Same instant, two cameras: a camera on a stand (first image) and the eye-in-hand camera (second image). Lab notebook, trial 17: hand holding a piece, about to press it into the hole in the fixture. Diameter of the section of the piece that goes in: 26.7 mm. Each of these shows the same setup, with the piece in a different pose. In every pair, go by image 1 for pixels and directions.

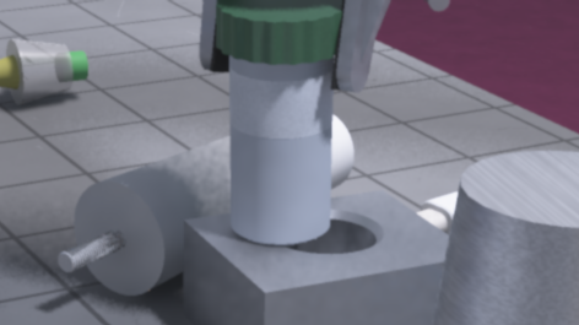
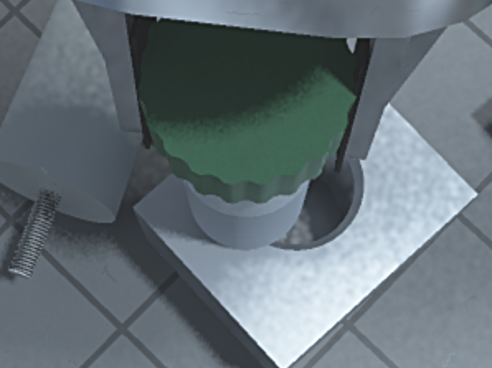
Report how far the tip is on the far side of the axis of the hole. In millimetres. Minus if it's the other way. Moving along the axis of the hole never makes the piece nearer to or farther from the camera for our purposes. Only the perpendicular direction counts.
0.3

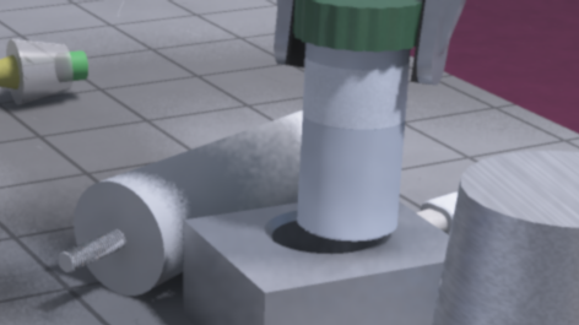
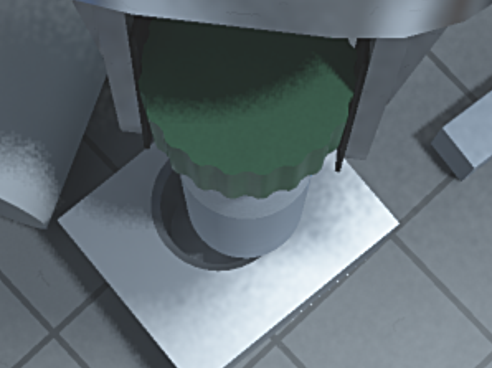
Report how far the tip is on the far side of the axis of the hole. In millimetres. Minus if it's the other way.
-1.8

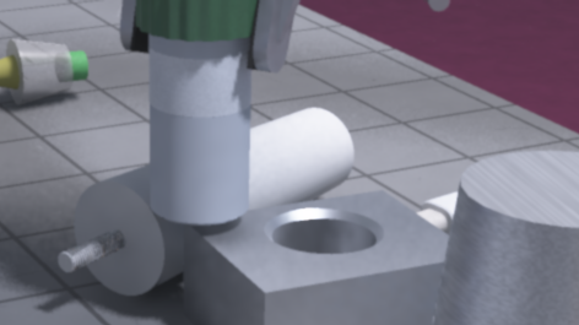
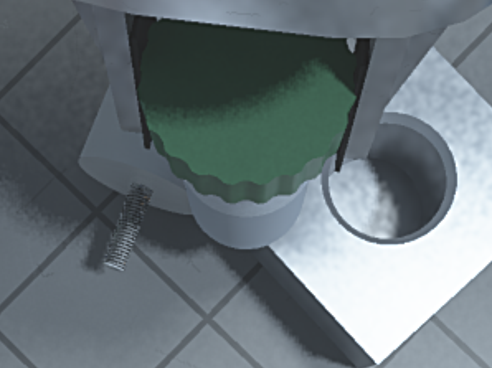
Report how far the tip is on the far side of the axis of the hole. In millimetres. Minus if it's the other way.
5.3
